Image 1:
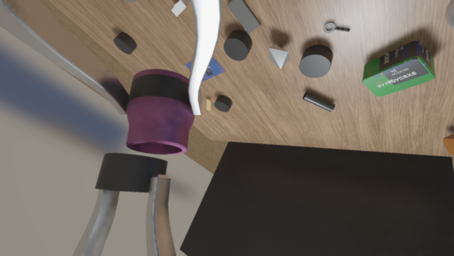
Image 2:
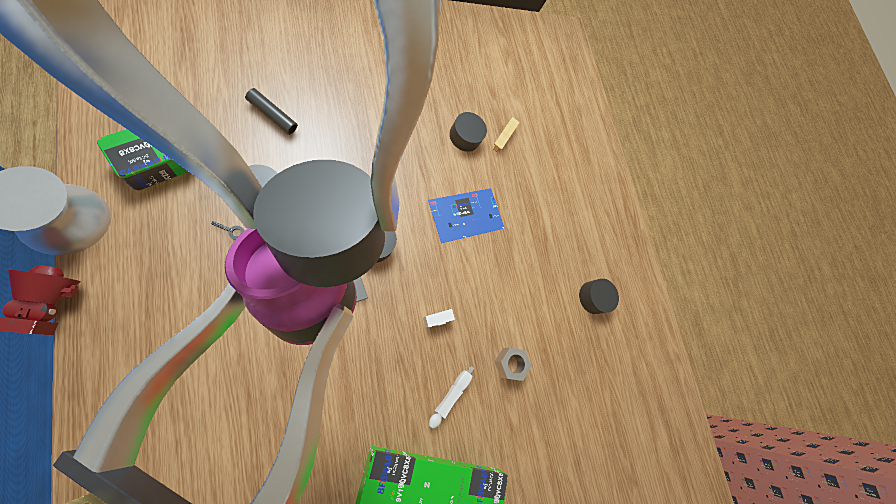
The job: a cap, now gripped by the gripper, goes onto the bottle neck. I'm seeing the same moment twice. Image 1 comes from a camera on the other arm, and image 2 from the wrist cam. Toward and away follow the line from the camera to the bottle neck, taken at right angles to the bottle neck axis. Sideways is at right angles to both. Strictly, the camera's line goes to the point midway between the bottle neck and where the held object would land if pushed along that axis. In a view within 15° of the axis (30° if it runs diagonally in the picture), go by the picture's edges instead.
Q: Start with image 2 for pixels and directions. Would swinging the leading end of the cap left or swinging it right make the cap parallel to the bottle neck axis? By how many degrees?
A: 4° right
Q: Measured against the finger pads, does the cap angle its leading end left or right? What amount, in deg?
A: 5° left
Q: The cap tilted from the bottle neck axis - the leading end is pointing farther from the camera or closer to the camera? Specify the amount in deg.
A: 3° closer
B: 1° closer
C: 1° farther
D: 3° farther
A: D
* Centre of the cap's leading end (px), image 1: (138,158)
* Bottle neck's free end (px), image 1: (158,149)
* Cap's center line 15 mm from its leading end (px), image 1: (133,179)
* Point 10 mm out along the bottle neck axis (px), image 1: (156,164)
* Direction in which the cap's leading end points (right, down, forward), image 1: [0.07, -0.95, 0.31]
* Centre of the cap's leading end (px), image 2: (331,239)
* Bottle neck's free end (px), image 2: (274,253)
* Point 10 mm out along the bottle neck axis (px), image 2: (263,239)
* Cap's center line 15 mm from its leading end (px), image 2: (323,216)
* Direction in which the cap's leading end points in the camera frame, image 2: [-0.08, 0.51, 0.85]
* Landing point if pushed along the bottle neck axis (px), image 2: (333,244)
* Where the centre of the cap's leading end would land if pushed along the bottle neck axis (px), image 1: (138,153)
